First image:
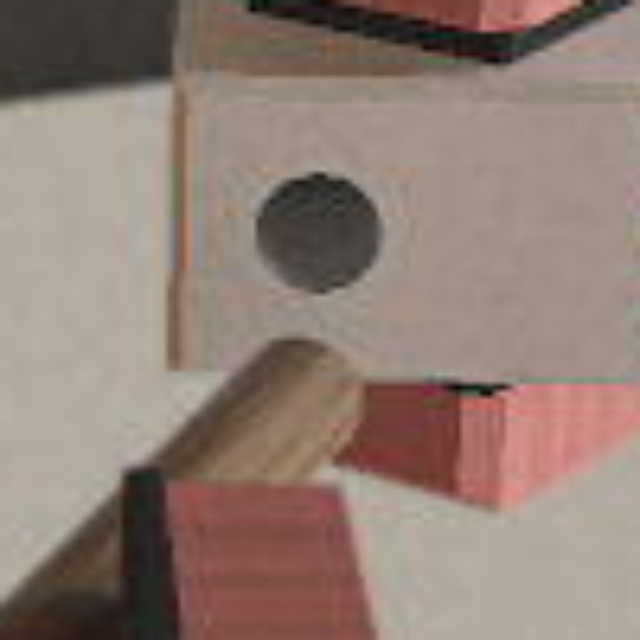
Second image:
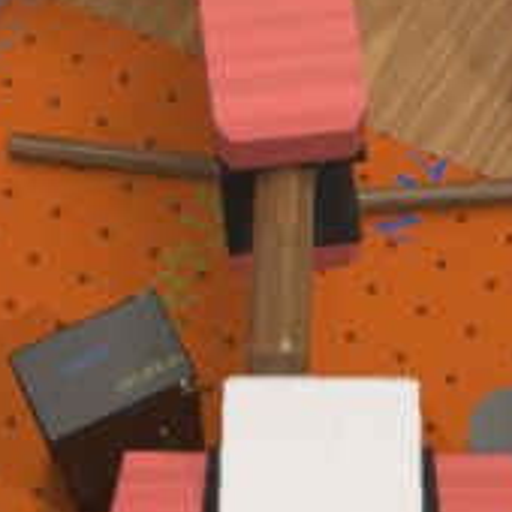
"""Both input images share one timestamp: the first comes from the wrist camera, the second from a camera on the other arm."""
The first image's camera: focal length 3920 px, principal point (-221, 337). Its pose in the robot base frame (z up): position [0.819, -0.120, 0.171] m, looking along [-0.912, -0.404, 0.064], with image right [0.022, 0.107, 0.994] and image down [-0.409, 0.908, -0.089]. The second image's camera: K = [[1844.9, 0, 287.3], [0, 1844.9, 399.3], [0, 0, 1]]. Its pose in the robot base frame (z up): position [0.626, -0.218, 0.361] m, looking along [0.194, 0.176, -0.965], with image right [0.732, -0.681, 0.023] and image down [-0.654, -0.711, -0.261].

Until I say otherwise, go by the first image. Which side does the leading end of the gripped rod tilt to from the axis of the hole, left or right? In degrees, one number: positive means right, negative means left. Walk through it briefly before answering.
Leading end at (306, 390)
20 mm back along its center line: (139, 563)
If it were straight, that would be at (308, 585)
The difference has a component of 169.2 px left
At about 24.99 px/mm, that's 169.2 / 24.99 = 6.8 mm
Its rear end leans asin(6.8 / 20) = 20° that way, so its leading end points right
Final answer: +20
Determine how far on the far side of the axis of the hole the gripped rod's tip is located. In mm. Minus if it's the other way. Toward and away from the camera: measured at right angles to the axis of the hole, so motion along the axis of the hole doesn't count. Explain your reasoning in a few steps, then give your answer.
The first image: leading end at (306, 390), hole at (318, 233)
The second image: leading end at (276, 369), hole at (321, 461)
Let g be the gap along the axis, d the offset away from the first image's camera, and s the offset to the right in the first image
s ≈ -0.6 mm
In the first image it looks 7.0 mm out along the axis: 0.35 g + 0.94 d = 7.0
In the second image it looks 8.1 mm out along the axis: 0.9 g + 0.02 d + 0.43 s = 8.1
Solving: g = 9.2 mm, d = 4.0 mm
Final answer: +4.0
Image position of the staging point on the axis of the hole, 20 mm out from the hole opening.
(321, 403)
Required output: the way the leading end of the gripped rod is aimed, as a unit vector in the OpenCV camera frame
[0.45, -0.34, 0.83]
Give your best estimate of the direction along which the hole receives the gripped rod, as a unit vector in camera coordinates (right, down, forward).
[0.12, -0.38, 0.92]
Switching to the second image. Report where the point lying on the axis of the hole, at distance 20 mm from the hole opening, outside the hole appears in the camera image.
(323, 261)
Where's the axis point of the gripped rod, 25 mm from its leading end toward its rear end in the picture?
(284, 198)
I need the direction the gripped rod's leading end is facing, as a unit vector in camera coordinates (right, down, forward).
[-0.03, 0.68, -0.73]
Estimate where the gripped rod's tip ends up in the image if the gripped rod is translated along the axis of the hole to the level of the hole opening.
(274, 463)
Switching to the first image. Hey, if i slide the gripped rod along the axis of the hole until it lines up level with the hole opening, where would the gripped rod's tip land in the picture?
(306, 314)
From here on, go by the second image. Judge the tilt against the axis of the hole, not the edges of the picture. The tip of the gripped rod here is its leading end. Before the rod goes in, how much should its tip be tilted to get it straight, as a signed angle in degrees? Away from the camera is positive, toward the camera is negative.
+20°
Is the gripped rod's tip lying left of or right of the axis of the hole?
Left
